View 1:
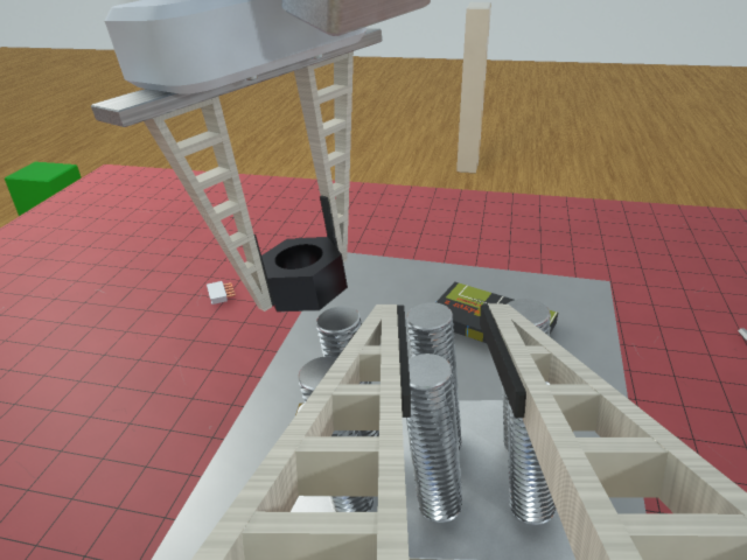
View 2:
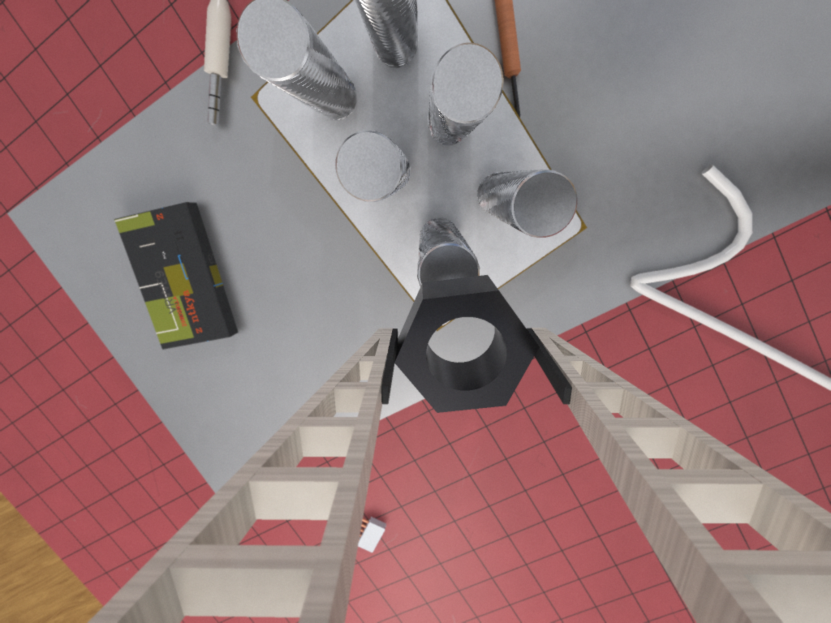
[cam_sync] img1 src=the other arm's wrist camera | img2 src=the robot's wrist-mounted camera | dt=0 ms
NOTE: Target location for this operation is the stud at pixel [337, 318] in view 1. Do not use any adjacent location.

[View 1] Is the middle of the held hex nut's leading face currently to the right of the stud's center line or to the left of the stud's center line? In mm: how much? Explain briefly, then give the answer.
Leading end at (306, 289), stud at (337, 318)
Gap along the axis ≈ 13.4 mm
Pushed straight on, it lands at (311, 310)
Its miss has a component of 24.5 px left
Scale that way ≈ 1.91 px/mm
Offset = 24.5 / 1.91 = 12.8 mm
Answer: 12.8 mm left

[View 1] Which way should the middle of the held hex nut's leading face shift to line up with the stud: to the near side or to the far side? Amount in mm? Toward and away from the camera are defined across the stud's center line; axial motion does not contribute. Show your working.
View 1: leading end at (306, 289), stud at (337, 318)
View 2: leading end at (459, 330), stud at (448, 274)
Let g be the gap along the axis, d the offset away from view 1's camera, and s the offset to the right in view 1
s ≈ -12.8 mm
In view 1 it looks 17.8 mm out along the axis: 0.82 g + 0.57 d + 0.01 s = 17.8
In view 2 it looks -1.4 mm across the axis (right is positive): -0.78 d - 0.63 s = -1.4
Solving: g = 13.4 mm, d = 12.1 mm
Answer: 12.1 mm to the near side
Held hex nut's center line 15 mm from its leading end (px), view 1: (300, 265)
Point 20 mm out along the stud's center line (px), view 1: (331, 285)
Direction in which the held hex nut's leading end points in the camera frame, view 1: [0.13, 0.83, 0.54]
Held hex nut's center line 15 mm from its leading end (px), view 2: (464, 347)
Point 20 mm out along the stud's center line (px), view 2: (452, 288)
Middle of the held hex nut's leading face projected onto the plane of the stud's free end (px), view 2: (456, 318)

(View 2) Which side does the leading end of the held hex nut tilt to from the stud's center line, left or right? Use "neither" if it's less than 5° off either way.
neither
